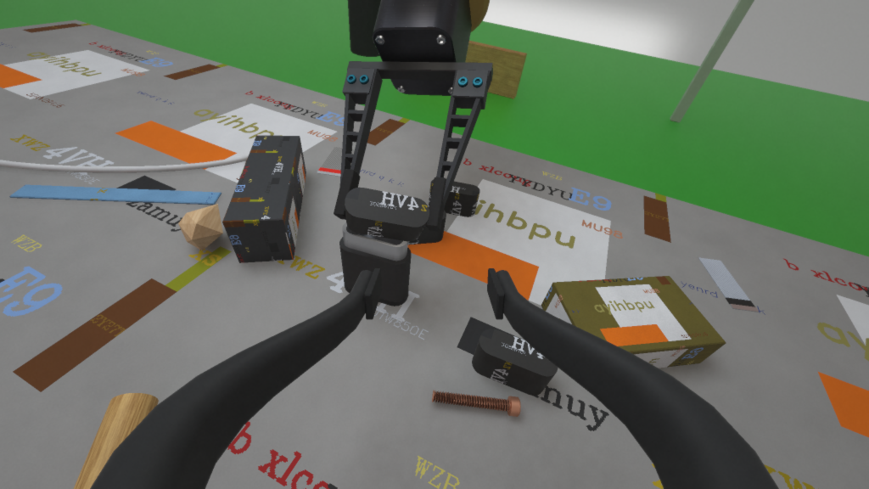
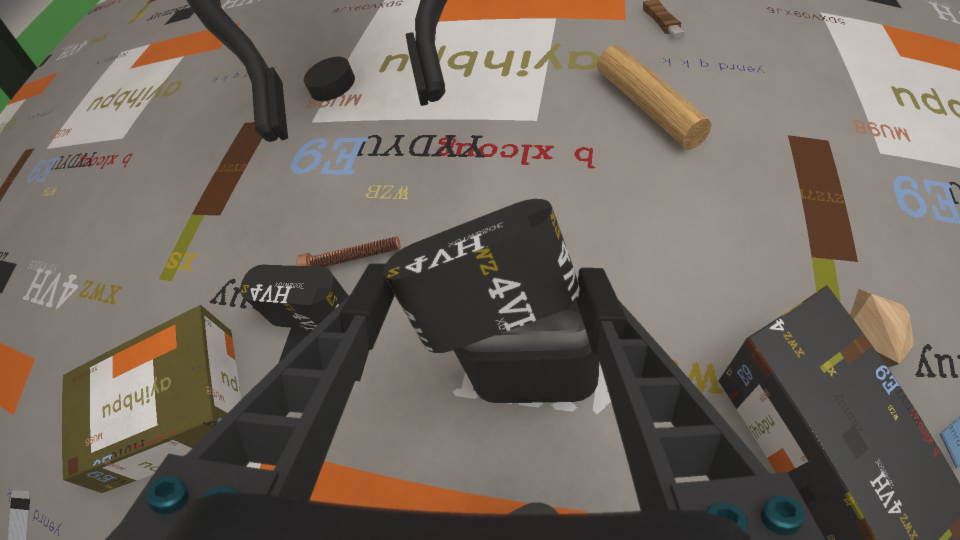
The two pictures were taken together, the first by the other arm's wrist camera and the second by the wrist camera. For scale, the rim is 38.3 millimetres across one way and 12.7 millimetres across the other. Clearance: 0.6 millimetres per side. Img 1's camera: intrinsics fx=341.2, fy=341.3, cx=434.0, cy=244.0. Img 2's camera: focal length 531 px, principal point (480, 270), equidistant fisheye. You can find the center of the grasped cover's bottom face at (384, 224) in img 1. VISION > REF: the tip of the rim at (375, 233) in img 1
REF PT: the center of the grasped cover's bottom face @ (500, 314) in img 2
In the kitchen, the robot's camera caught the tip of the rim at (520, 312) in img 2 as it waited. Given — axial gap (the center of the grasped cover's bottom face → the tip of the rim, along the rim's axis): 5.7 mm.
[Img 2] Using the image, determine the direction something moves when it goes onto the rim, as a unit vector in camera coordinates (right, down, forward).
[0.17, 0.52, 0.84]
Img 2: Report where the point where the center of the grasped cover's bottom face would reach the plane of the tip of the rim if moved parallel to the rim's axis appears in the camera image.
(503, 323)
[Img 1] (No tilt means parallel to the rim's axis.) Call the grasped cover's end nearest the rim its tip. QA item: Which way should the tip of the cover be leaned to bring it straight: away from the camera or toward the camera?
The tip should be leaned 29° toward the camera.
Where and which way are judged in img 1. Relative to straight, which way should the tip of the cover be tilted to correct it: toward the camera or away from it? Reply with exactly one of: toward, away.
toward
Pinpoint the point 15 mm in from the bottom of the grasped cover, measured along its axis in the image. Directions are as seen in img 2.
(478, 265)
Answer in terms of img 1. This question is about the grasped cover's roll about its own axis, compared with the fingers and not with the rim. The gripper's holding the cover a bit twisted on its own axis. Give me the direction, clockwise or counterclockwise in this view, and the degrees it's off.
Counterclockwise, 6°
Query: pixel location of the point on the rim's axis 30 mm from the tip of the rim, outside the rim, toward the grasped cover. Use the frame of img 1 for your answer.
(374, 188)
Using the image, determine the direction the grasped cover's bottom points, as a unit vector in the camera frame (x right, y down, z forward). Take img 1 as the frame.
[-0.21, 0.30, 0.93]
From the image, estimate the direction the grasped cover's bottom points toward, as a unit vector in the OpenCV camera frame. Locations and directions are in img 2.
[0.37, 0.80, 0.47]
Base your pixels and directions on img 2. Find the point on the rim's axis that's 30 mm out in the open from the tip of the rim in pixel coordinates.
(506, 248)
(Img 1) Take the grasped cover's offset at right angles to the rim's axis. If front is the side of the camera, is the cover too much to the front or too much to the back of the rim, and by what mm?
Too much to the back, 1.2 mm.
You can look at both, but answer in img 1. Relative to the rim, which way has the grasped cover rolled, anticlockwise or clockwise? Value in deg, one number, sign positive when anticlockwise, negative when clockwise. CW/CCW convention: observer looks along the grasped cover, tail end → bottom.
15
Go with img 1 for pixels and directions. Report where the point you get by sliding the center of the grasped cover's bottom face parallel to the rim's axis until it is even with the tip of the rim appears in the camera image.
(384, 231)
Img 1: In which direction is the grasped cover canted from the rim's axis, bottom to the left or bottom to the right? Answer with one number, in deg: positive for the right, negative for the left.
-4
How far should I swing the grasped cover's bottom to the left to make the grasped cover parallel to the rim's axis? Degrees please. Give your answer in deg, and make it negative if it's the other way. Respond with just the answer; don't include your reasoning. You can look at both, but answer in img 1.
-4
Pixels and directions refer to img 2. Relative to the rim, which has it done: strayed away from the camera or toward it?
toward
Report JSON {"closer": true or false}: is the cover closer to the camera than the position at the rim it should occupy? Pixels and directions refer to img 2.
{"closer": true}
